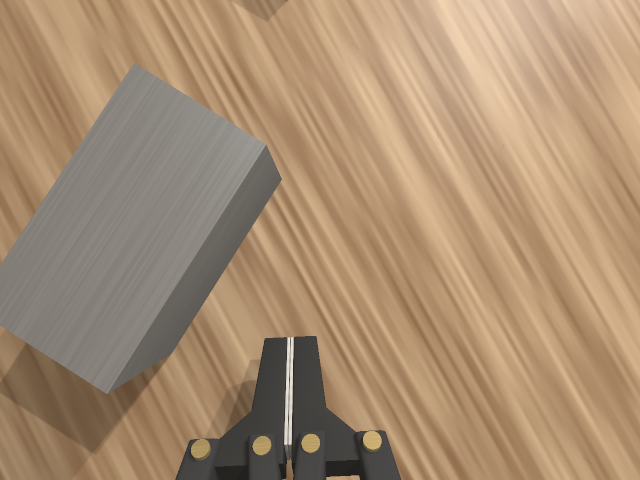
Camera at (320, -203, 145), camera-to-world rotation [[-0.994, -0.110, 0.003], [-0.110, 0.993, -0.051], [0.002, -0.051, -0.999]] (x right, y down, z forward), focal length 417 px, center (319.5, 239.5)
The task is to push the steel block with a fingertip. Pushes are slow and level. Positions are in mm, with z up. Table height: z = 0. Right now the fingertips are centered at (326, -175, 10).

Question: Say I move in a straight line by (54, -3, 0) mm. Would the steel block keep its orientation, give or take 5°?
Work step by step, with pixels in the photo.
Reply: The push goes from (291, 346) to (124, 318).
In the photo, it goes mostly left.
The center of mass is at (156, 231). Projected to the push's height, it's at (170, 234).
The push's line passes below the center of mass.
Pushing left, below the center of mass, turns it clockwise.
Answer: No.

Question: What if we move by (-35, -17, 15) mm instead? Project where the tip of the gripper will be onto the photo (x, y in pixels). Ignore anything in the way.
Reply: (416, 311)
